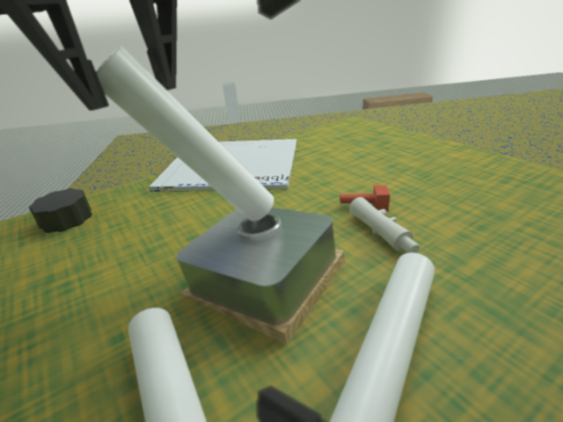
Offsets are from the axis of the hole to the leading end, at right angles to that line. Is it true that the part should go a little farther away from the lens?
No
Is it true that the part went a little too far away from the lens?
Yes
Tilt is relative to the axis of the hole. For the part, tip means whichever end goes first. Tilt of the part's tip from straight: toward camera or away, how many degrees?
Away, 12.3°
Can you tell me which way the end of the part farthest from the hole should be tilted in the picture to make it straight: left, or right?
Right
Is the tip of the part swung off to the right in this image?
Yes.
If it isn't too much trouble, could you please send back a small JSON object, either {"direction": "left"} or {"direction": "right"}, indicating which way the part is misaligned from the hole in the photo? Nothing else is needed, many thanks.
{"direction": "right"}
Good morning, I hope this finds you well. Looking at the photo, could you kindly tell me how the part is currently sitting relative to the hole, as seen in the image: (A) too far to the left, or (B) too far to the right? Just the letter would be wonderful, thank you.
B
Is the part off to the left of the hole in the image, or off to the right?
It's off to the right.
